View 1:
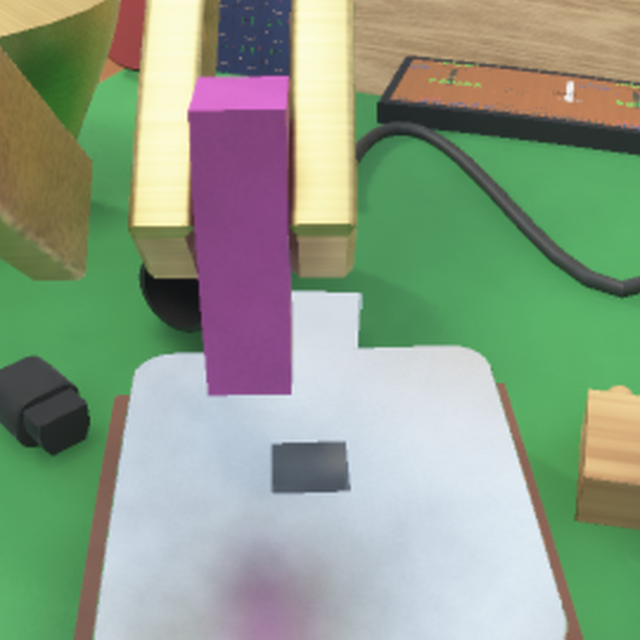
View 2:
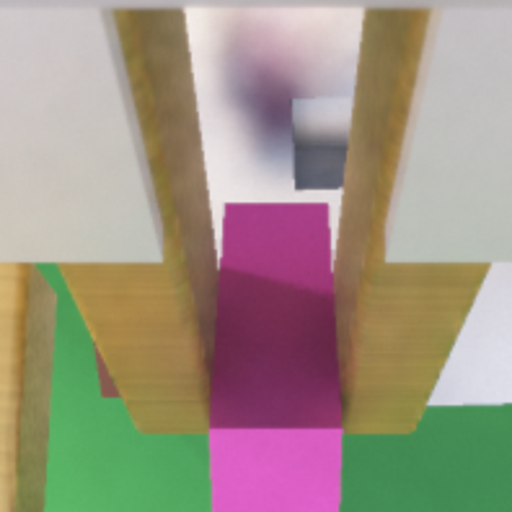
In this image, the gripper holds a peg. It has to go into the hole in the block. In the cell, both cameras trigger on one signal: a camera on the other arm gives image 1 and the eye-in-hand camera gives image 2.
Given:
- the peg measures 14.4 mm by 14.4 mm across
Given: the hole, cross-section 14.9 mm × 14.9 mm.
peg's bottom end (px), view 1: (251, 370)
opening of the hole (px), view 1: (309, 466)
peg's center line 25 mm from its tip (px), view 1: (245, 245)
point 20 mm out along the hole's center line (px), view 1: (308, 383)
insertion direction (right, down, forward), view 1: [-0.02, 0.83, 0.56]
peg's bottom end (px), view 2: (276, 249)
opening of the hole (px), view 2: (341, 144)
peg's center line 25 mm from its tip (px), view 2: (276, 348)
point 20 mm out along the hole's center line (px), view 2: (346, 206)
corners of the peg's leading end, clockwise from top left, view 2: (223, 202), (328, 202), (326, 294), (226, 294)
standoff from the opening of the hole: 25.7 mm
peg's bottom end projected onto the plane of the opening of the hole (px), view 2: (276, 166)
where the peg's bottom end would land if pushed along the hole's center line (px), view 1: (258, 479)
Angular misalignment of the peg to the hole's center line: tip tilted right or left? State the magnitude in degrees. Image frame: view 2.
0 degrees
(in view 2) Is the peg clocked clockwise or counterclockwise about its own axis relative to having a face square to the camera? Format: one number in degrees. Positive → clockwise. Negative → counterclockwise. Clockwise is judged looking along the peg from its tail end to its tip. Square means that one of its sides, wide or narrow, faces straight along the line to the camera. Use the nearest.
0
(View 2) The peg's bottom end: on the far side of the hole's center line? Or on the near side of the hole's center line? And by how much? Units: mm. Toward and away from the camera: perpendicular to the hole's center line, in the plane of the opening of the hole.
far side, 3.2 mm
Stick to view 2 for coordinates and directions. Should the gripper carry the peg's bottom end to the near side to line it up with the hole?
yes
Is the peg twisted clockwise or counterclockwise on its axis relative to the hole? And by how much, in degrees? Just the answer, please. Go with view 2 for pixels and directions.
clockwise, 2 degrees
